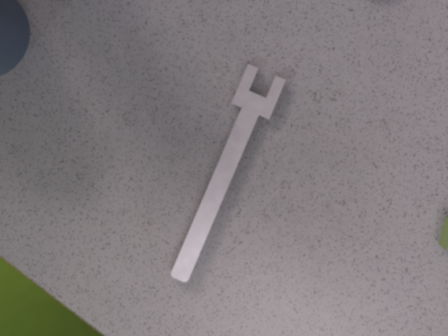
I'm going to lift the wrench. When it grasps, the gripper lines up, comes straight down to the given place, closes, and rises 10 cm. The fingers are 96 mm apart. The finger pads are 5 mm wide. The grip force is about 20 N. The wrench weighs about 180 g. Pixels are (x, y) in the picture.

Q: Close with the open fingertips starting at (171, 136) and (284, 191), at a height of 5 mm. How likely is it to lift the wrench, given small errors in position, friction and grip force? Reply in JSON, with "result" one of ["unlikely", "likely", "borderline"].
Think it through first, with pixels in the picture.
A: Way in: clear.
The fingers overlap it by 3 mm from their tips.
Width at the pads: 14 mm
Once gripped, the pads press on it head-on.
Weight: about 180 g
Center of mass: (227, 165), 1 mm horizontally from the middle of where it's gripped
The pads can hold that.
Answer: {"result": "likely"}
